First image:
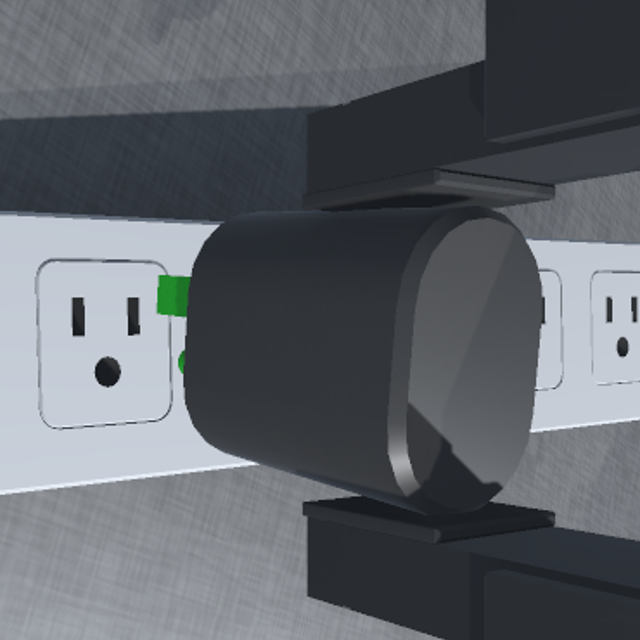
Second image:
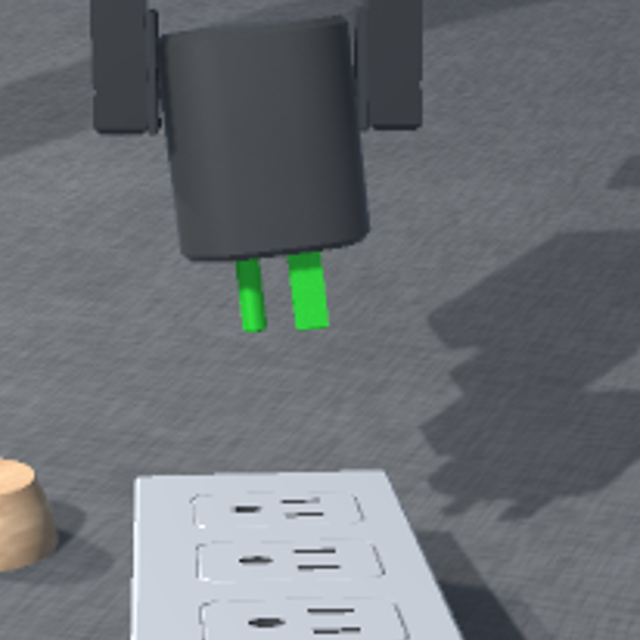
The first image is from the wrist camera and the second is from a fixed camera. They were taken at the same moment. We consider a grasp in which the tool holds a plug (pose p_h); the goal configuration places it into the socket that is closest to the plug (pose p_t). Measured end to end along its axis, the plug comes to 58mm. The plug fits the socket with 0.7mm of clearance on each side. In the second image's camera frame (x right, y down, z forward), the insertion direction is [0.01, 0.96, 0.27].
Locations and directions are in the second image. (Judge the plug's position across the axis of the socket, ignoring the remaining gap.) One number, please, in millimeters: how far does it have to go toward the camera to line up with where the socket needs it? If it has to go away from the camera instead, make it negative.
+4 mm

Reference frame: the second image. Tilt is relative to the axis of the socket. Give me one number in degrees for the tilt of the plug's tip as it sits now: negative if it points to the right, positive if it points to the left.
-6°

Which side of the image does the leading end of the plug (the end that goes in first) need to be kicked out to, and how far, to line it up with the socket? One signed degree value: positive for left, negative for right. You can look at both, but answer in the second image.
6°

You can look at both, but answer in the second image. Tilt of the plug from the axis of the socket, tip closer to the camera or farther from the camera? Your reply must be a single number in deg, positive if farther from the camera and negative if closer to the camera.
+1

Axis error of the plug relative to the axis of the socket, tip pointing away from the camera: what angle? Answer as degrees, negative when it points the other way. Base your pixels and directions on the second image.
+1

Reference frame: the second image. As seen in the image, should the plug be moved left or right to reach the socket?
Left

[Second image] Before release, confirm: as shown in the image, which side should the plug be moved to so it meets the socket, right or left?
Left

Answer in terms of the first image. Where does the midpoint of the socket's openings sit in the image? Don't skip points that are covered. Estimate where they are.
[107, 342]

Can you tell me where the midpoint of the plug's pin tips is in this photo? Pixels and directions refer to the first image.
[189, 326]

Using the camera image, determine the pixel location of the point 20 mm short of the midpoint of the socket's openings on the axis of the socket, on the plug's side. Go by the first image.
[162, 341]

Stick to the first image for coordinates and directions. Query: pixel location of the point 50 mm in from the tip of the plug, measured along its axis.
[426, 358]

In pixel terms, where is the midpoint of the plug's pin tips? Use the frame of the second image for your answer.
[285, 327]

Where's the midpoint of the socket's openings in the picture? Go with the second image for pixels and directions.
[276, 508]

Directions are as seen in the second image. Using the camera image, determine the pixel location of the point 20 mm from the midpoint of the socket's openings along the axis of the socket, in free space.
[275, 408]

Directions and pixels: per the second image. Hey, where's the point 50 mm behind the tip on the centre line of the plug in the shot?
[255, 66]

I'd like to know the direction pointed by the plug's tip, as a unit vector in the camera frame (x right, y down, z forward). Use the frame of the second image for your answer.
[0.12, 0.95, 0.28]

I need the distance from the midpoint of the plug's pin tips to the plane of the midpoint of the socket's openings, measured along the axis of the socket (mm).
35 mm

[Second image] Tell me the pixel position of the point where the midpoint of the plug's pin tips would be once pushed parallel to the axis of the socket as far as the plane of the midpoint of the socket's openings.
[288, 503]

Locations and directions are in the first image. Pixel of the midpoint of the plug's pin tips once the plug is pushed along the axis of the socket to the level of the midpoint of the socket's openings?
[87, 330]

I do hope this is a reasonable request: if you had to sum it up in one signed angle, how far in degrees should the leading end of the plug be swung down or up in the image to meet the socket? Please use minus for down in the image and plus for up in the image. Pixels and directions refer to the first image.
-6°
